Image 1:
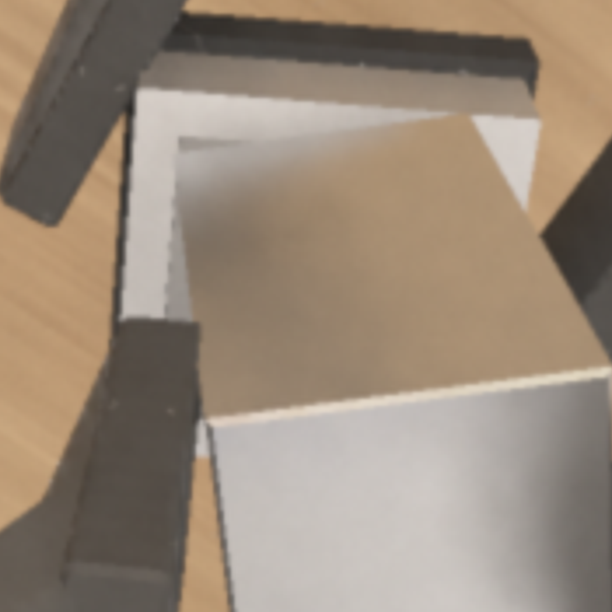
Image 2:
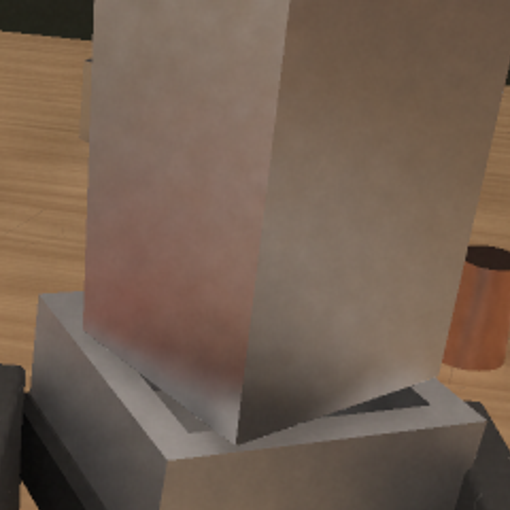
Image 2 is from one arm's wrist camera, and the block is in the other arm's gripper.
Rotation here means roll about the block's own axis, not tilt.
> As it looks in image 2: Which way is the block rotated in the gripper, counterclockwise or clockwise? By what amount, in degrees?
Counterclockwise, 11.4°
